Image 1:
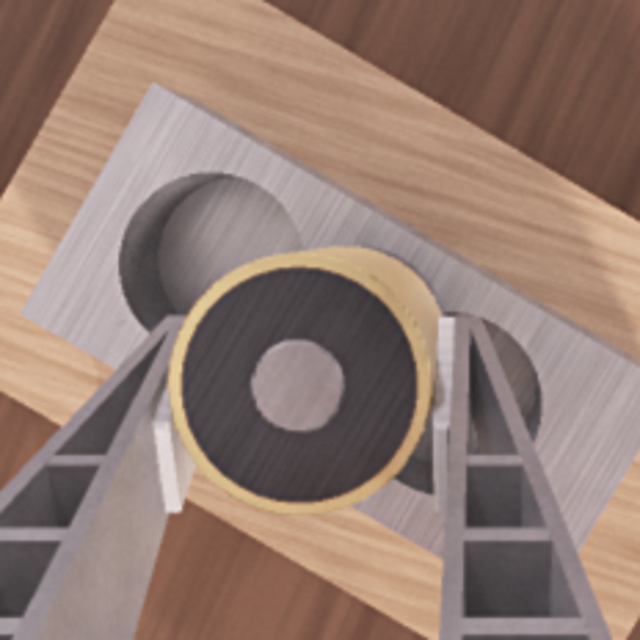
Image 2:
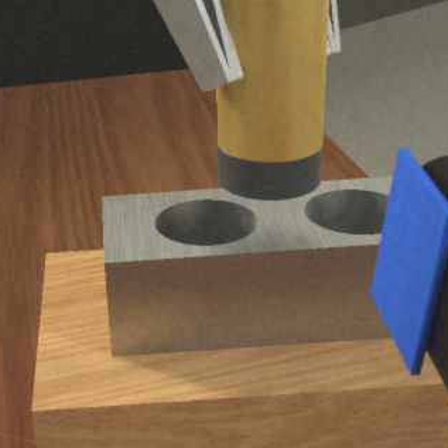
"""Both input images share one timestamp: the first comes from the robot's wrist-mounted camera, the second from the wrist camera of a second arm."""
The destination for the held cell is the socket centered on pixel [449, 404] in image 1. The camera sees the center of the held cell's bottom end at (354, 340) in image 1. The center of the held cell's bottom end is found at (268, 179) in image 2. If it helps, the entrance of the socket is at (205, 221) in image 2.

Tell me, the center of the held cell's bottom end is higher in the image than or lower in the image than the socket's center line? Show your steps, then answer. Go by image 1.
Tip at (354, 340), socket at (449, 404)
Gap along the axis ≈ 12.1 mm
Pushed straight in, it lands at (363, 332)
Its miss has a component of 72.2 px toward the top of the picture
Scale that way ≈ 6.84 px/mm
Offset = 72.2 / 6.84 = 10.6 mm
Final answer: Higher
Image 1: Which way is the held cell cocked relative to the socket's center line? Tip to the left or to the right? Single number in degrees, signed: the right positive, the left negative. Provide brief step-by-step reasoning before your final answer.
Tip at (354, 340)
50 mm back along its center line: (299, 385)
If it were straight, that would be at (303, 389)
The difference has a component of 4.2 px to the left
At about 10.19 px/mm, that's 4.2 / 10.19 = 0.4 mm
Its rear end leans asin(0.4 / 50) = 0° that way
Final answer: 0
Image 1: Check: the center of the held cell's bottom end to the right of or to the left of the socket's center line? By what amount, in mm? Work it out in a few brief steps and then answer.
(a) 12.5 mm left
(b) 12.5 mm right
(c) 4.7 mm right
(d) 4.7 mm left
Tip at (354, 340), socket at (449, 404)
Gap along the axis ≈ 12.1 mm
Pushed straight in, it lands at (363, 332)
Its miss has a component of 85.9 px to the left
Scale that way ≈ 6.87 px/mm
Offset = 85.9 / 6.87 = 12.5 mm
Final answer: a
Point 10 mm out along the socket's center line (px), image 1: (447, 414)
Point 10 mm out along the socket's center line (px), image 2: (204, 187)
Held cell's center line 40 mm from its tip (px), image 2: (271, 26)
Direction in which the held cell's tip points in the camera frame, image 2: [0.06, 0.91, 0.41]
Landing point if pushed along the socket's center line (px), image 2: (268, 221)
